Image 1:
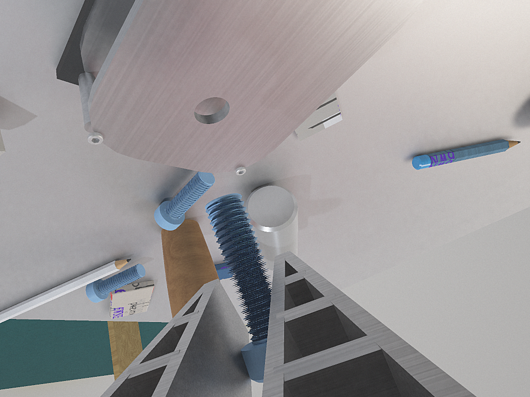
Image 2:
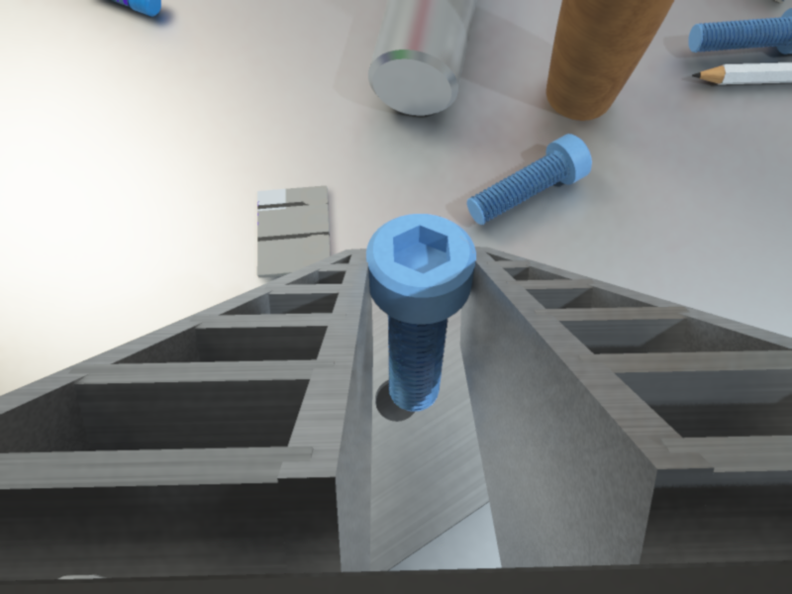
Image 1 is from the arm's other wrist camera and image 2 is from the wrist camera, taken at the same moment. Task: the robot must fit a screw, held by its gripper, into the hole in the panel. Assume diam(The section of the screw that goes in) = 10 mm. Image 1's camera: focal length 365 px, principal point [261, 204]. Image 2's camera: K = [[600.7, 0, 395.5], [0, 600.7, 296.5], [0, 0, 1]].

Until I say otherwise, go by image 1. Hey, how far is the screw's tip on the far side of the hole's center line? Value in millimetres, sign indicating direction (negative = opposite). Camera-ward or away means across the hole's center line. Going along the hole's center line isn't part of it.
-4

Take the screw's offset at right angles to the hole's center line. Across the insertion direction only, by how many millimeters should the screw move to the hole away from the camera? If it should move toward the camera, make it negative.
+4 mm

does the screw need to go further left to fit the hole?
no

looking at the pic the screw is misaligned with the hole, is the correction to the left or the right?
to the right

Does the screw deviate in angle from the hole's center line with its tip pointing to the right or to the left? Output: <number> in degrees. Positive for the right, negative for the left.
-2

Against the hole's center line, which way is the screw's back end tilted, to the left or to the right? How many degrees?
2° right

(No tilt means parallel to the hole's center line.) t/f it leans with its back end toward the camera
false

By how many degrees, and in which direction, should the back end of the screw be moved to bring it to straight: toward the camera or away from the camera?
15°, toward the camera
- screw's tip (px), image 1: [222, 200]
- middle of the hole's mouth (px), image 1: [212, 111]
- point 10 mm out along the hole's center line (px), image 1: [220, 136]
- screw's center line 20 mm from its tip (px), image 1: [250, 276]
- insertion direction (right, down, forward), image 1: [-0.31, -0.84, 0.45]
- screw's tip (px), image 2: [413, 389]
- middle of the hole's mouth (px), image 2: [396, 399]
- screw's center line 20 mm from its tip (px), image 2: [416, 334]
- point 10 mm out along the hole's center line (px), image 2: [395, 390]
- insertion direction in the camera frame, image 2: [0.02, 0.36, 0.93]
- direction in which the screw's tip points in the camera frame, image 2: [0.00, 0.59, 0.81]
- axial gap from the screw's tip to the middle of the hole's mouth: 33 mm
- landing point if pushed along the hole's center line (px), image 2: [413, 418]
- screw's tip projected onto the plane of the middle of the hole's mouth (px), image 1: [193, 107]
